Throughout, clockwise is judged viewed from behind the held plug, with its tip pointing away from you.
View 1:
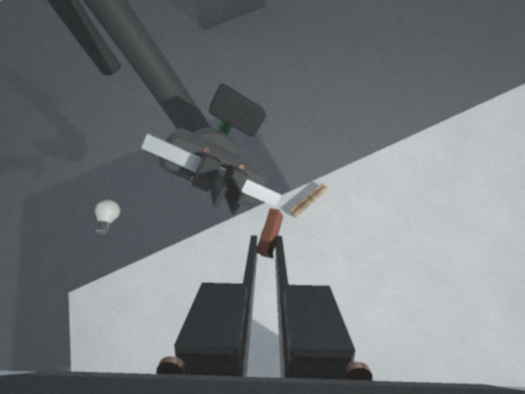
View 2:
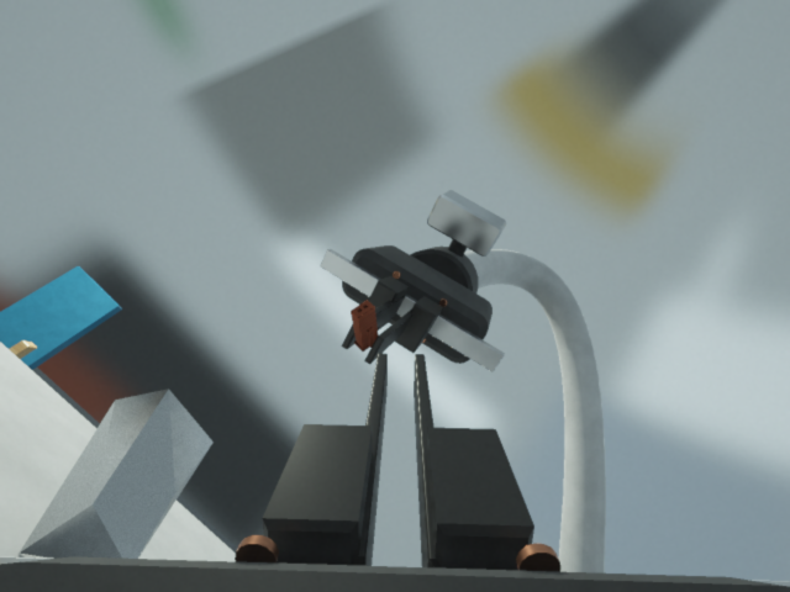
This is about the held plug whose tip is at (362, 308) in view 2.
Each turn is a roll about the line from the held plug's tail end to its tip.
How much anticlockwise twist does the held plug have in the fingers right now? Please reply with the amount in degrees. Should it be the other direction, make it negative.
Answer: 18
